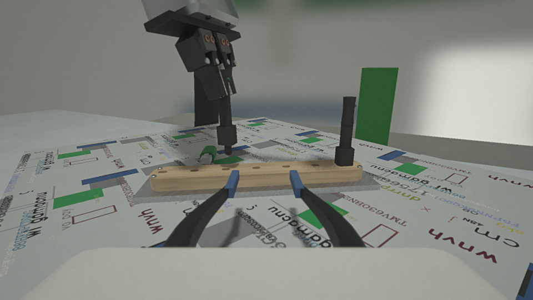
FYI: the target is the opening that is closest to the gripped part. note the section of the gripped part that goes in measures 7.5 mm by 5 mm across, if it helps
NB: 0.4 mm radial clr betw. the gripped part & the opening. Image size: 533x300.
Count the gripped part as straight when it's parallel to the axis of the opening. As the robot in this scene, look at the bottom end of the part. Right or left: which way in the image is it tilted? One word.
right
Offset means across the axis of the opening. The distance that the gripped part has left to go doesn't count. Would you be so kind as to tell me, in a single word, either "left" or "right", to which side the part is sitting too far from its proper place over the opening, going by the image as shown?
right
